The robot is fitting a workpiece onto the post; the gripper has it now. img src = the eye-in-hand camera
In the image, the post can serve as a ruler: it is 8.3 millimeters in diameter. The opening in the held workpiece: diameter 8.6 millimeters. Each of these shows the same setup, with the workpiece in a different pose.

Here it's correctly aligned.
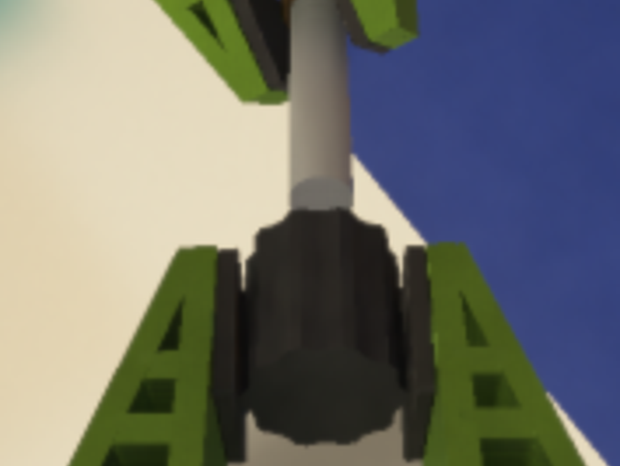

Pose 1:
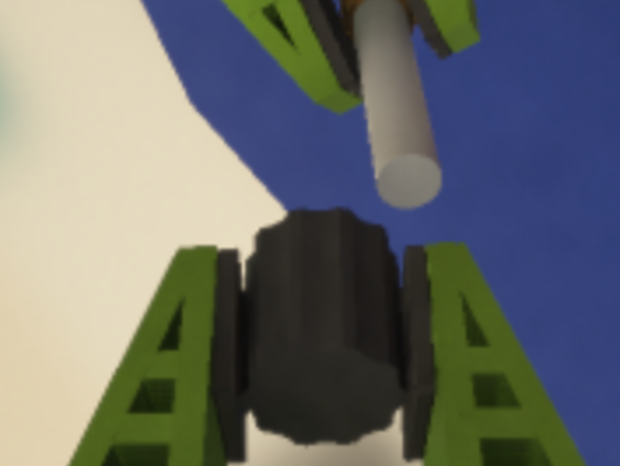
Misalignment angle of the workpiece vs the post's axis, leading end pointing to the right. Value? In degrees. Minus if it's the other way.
3

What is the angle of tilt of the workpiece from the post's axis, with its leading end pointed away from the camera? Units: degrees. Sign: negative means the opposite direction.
-5
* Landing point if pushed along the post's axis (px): [317, 202]

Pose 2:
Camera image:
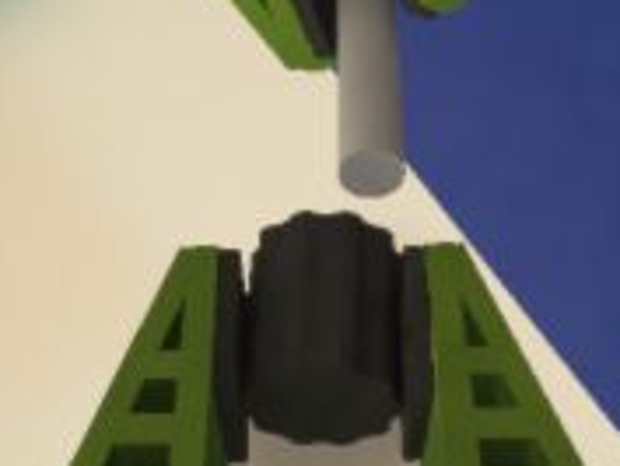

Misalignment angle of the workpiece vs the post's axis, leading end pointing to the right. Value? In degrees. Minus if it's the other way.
2

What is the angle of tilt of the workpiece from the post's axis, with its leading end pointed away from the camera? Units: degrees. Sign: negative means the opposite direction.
-4
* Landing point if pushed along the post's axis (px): [327, 197]

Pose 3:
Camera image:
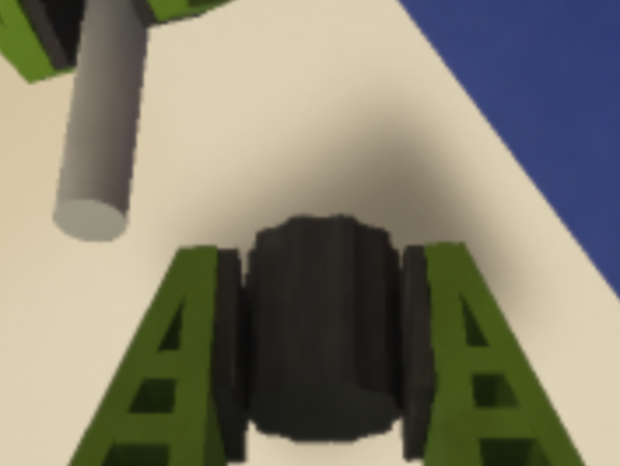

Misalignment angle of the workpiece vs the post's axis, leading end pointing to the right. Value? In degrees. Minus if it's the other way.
-1

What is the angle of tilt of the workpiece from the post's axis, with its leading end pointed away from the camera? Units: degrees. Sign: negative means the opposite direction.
-3
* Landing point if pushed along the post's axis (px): [323, 251]

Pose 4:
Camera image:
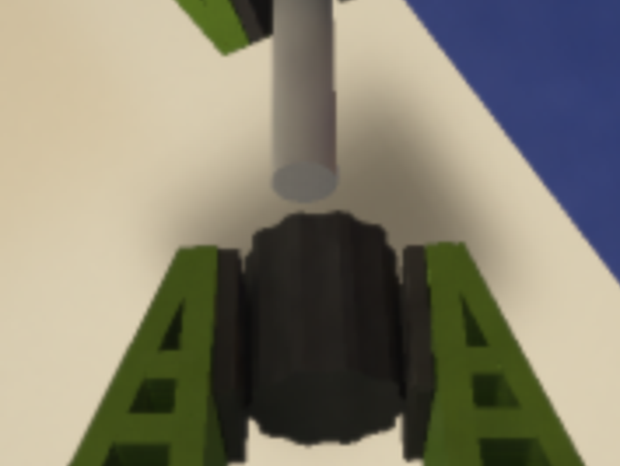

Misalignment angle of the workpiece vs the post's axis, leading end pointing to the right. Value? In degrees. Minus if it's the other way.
-1

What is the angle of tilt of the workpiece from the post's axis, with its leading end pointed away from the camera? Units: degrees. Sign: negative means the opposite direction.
3
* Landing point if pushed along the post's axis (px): [319, 183]

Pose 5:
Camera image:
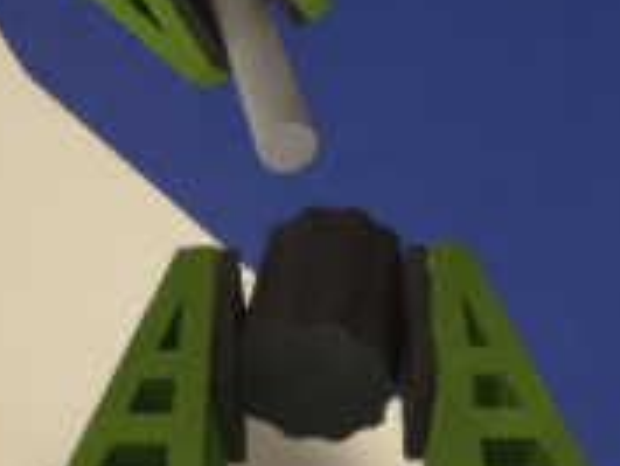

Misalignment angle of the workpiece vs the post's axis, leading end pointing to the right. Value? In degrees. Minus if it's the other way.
18

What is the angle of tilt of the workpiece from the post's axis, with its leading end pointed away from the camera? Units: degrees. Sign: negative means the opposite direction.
11
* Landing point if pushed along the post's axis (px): [288, 132]

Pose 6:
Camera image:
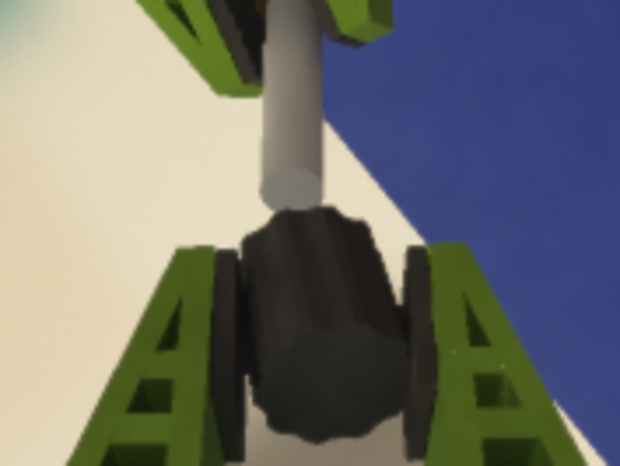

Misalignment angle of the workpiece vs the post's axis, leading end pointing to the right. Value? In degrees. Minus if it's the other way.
-9

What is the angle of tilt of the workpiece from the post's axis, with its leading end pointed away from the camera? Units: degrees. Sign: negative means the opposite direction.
7
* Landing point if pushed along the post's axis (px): [306, 192]

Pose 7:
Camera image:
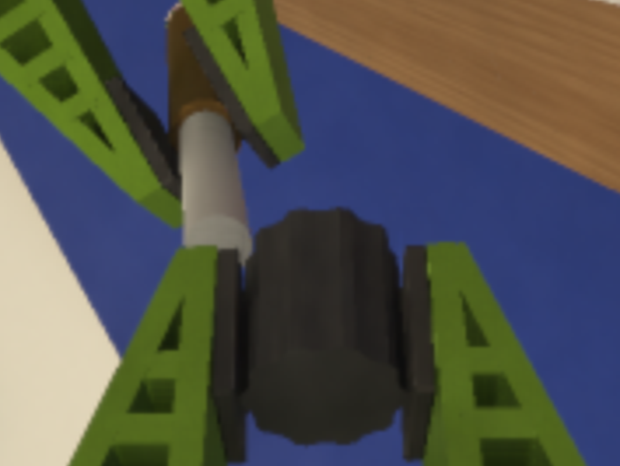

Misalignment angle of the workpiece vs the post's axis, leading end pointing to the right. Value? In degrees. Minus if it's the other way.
10

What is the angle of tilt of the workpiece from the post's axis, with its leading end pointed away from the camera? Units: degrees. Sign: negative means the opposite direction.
-19
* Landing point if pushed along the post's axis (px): [315, 240]
